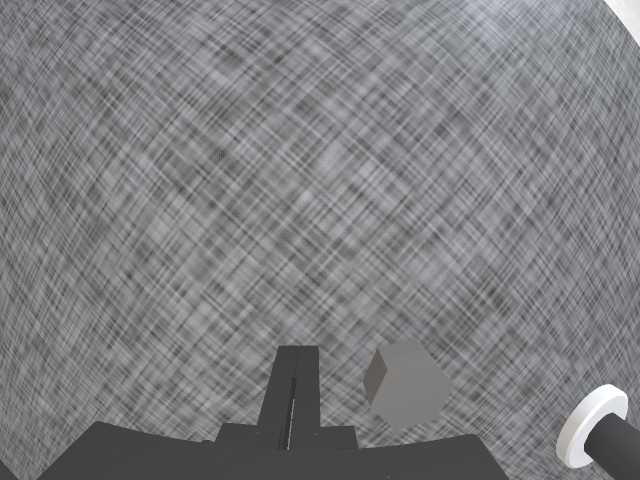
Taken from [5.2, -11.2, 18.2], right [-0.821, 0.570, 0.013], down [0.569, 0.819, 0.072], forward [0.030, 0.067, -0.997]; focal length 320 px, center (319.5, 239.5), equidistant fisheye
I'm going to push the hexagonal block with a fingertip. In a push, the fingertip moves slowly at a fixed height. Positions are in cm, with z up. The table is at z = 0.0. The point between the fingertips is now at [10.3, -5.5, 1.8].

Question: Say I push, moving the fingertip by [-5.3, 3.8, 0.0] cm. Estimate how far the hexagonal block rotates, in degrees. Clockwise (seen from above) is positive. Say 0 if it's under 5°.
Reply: 43

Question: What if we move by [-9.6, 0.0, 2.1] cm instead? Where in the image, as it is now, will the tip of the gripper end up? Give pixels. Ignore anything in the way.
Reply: [458, 262]

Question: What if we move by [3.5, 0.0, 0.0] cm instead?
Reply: [249, 384]

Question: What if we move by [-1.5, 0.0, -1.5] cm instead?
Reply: [320, 332]
